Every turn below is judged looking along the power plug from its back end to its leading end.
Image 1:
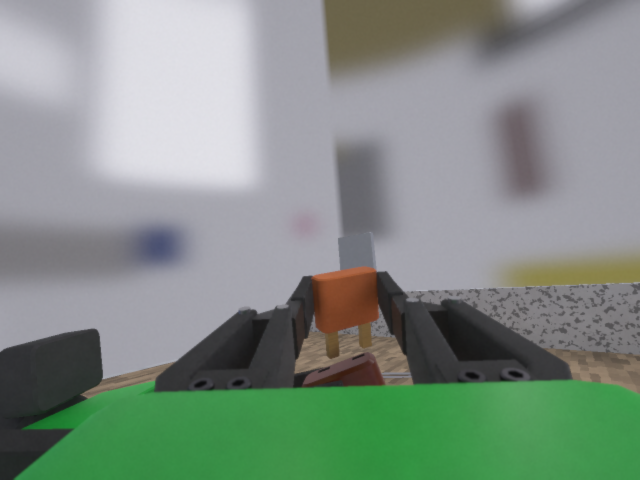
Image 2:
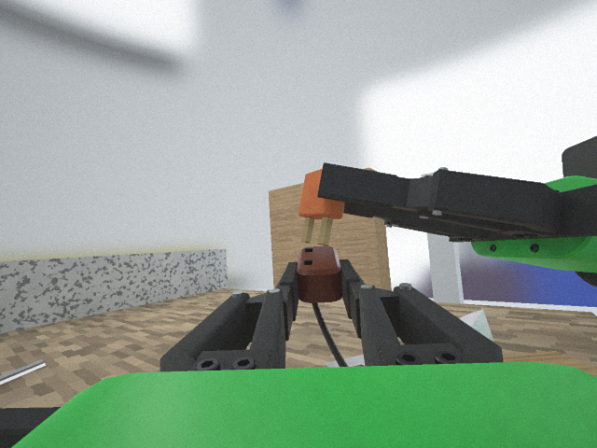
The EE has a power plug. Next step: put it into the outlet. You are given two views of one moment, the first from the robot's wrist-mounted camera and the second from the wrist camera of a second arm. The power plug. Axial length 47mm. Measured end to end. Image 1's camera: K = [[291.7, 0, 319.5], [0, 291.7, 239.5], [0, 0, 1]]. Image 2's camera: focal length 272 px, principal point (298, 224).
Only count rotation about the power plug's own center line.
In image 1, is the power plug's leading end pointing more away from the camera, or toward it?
Away

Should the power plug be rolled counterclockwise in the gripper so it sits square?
No
